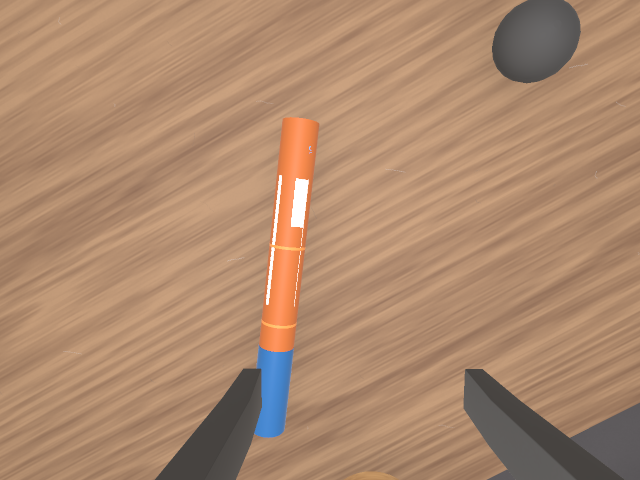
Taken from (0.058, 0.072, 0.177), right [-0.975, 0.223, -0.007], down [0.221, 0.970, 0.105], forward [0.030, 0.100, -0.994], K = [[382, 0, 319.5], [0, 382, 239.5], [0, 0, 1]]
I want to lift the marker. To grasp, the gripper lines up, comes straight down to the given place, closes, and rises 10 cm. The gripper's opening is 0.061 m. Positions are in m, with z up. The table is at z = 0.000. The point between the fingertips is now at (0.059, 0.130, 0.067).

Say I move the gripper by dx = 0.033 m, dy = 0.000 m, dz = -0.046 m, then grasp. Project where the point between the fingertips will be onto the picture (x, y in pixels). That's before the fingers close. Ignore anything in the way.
(276, 352)

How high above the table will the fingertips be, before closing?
0.021 m

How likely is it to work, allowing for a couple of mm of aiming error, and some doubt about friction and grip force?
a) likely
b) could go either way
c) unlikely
c

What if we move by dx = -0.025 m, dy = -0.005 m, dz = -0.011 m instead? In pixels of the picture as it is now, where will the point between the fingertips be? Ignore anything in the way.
(430, 342)

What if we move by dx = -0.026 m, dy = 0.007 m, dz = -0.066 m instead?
(405, 322)
